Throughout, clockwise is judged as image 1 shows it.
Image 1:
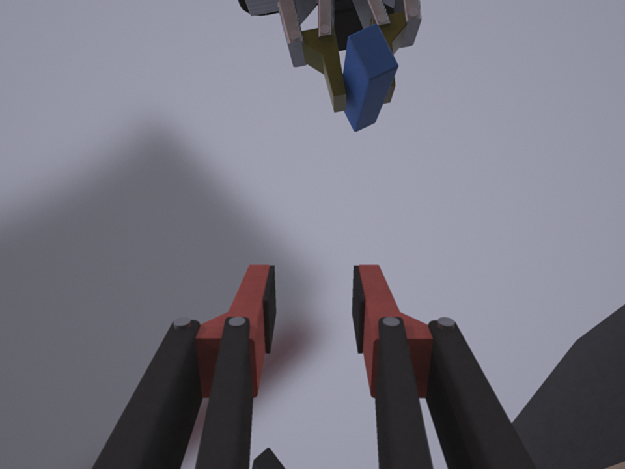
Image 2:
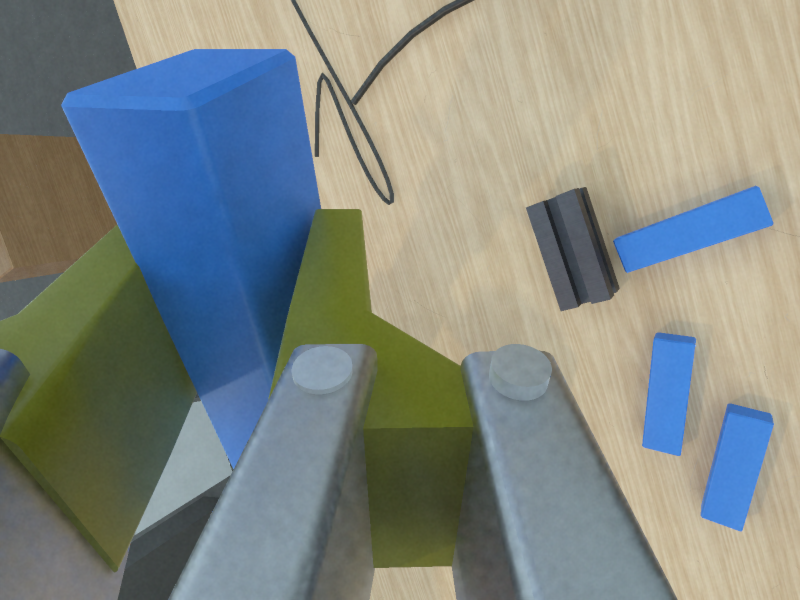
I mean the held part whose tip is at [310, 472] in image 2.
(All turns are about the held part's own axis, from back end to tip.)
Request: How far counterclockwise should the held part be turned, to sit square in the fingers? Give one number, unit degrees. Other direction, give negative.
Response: -16
